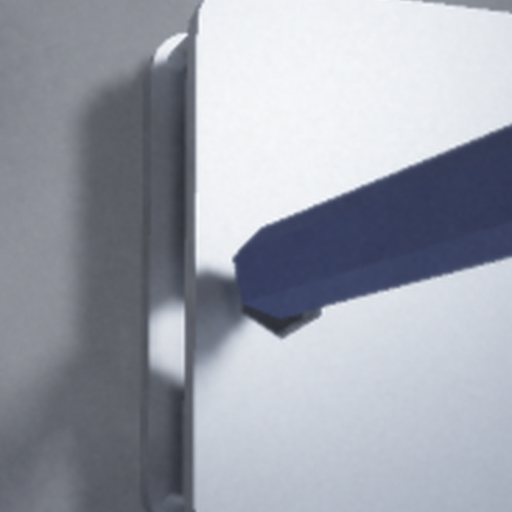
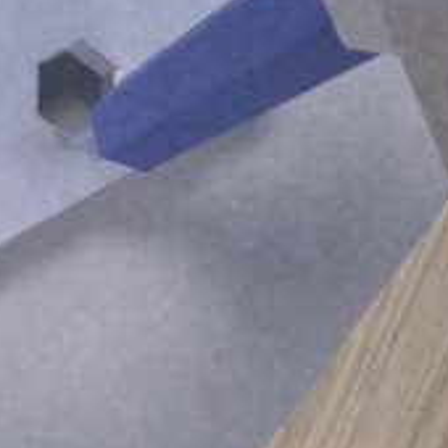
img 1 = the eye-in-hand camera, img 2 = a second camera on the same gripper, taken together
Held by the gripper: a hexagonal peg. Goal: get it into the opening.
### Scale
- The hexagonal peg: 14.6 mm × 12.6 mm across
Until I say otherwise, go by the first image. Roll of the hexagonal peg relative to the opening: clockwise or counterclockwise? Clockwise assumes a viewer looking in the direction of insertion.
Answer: Counterclockwise
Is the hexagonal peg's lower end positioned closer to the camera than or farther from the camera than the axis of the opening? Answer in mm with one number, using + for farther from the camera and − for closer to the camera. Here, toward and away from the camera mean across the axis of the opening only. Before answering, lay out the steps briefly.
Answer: The first image: tip at (267, 274), opening at (281, 289)
The second image: tip at (131, 127), opening at (78, 91)
Let g be the gap along the axis, d the offset away from the first image's camera, and s the offset downward in the first image
s ≈ -3.1 mm
In the first image it looks -1.4 mm out along the axis: 0.45 g + 0.89 d + 0.02 s = -1.4
In the second image it looks 5.8 mm out along the axis: 0.49 g - 0.42 d + 0.77 s = 5.8
Solving: g = 10.8 mm, d = -6.9 mm
So: -6.9
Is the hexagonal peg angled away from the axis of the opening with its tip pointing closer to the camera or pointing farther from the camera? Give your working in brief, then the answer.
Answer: Tip at (267, 274)
30 mm back along its center line: (398, 229)
If it were straight, that would be at (366, 238)
The difference has a component of 35.6 px farther from the camera
At about 6.88 px/mm, that's 35.6 / 6.88 = 5.2 mm
Its back end leans asin(5.2 / 30) = 10° that way, so its tip points closer to the camera
So: Closer
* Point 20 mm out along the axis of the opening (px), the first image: (340, 271)
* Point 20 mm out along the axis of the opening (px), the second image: (145, 69)
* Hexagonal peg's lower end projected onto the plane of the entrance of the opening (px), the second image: (95, 136)
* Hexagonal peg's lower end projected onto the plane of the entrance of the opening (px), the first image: (239, 284)
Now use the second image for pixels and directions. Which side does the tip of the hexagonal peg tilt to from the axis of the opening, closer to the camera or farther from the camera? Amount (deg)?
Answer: Farther, 5 deg
